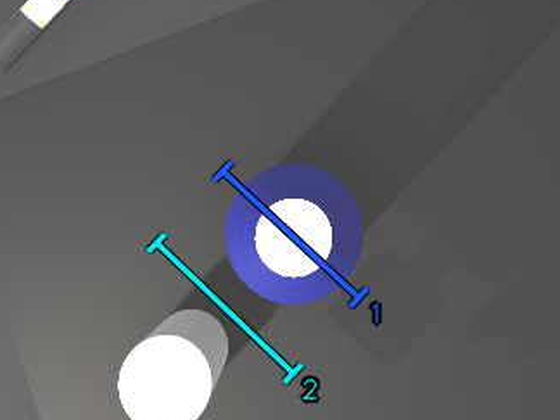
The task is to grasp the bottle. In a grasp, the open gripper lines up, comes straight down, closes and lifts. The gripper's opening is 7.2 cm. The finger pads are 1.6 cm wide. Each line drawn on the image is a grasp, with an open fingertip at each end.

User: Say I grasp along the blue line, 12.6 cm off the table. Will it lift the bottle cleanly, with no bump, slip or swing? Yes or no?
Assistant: Yes
